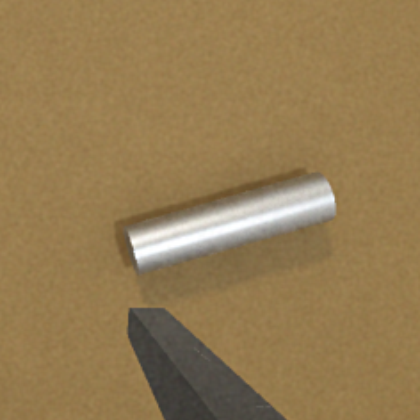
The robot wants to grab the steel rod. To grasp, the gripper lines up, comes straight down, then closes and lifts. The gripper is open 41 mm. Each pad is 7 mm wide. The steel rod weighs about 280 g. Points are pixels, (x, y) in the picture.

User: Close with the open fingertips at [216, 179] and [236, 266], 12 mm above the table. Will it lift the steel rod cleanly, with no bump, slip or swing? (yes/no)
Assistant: yes
